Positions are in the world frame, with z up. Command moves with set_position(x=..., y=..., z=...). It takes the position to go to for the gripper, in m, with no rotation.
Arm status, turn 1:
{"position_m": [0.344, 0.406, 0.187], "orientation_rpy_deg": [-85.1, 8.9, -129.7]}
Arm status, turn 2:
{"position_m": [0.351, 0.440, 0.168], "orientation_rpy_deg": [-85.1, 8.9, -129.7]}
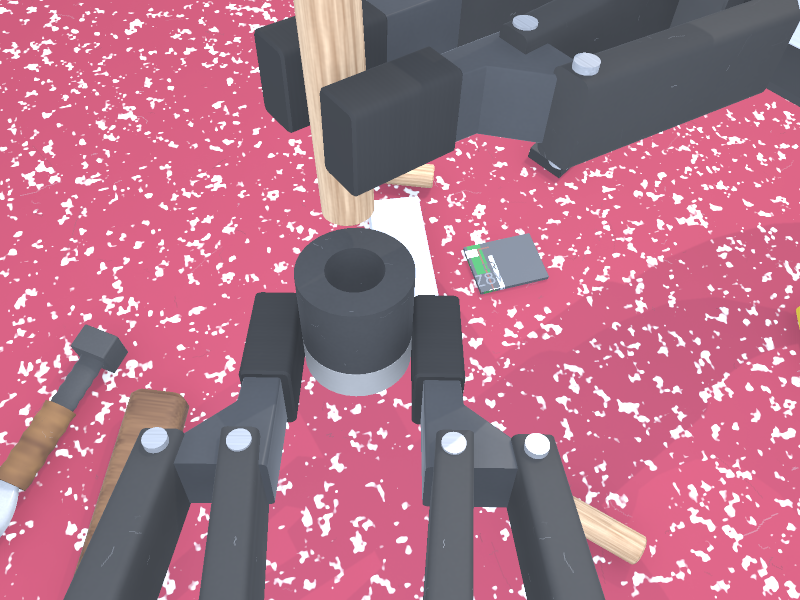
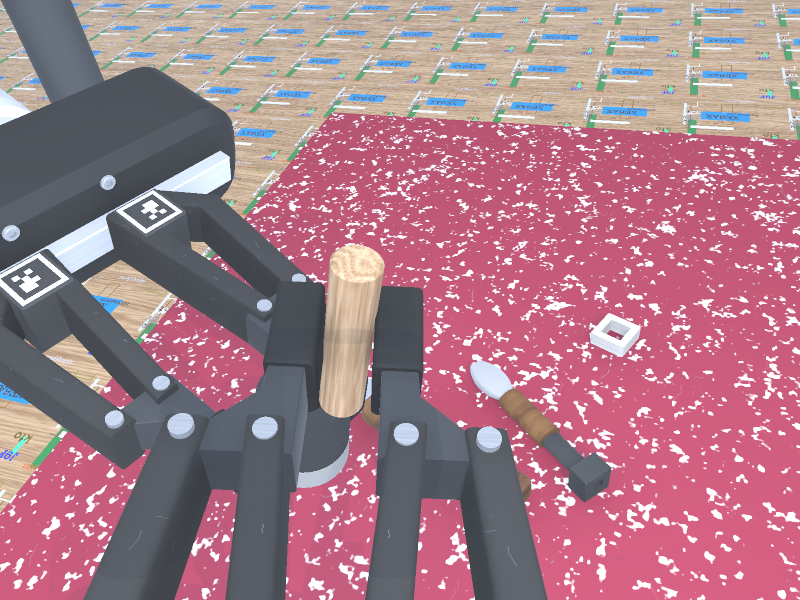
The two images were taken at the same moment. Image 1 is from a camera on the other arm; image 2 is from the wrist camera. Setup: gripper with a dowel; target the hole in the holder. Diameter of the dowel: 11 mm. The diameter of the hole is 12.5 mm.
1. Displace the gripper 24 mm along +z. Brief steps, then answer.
Now at [0.351, 0.440, 0.168]
Move by [0.000, 0.000, 0.024]
x: 0.351 + 0.000 = 0.351
y: 0.440 + 0.000 = 0.440
z: 0.168 + 0.024 = 0.192
So: set_position(x=0.351, y=0.440, z=0.192)
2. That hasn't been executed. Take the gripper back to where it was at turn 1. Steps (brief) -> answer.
Now at [0.351, 0.440, 0.168]
Move by [-0.007, -0.034, 0.019]
x: 0.351 - 0.007 = 0.344
y: 0.440 - 0.034 = 0.406
z: 0.168 + 0.019 = 0.187
So: set_position(x=0.344, y=0.406, z=0.187)
